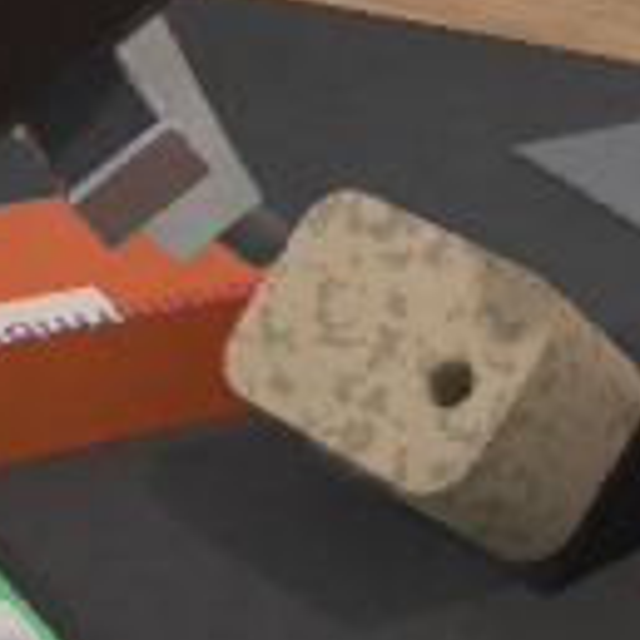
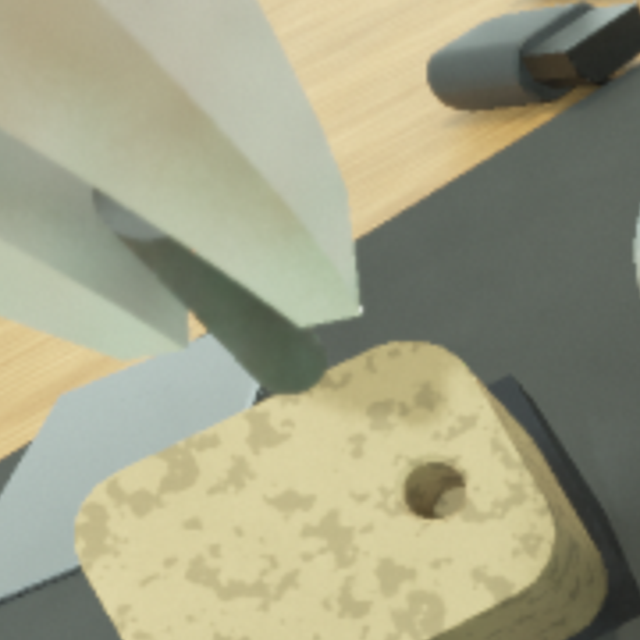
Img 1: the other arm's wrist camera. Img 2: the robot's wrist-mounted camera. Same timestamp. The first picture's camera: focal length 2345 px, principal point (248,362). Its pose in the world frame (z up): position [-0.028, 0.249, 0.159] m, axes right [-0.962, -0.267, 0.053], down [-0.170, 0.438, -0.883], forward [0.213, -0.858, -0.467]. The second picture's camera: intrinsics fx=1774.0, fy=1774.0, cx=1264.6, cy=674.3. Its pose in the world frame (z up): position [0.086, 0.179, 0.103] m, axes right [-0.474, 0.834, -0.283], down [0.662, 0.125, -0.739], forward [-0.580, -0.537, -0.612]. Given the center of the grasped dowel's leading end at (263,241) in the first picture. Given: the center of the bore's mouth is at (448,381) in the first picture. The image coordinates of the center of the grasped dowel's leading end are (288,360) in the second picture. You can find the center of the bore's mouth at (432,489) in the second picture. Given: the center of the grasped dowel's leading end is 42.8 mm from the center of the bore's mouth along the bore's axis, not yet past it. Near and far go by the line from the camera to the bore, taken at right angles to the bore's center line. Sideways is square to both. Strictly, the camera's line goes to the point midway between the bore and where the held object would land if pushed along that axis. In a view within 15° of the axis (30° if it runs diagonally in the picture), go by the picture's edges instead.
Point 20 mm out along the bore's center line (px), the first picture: (366,316)
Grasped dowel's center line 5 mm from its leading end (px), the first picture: (240,224)
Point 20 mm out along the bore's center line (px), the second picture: (367,437)
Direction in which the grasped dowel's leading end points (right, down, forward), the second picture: [-0.24, 0.16, 0.96]
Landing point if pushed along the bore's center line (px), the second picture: (446,489)
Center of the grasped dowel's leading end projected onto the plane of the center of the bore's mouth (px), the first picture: (452,389)
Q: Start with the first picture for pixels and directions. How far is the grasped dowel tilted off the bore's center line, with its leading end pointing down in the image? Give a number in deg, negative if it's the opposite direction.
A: -1
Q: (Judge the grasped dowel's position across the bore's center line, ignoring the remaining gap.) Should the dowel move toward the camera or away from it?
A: away
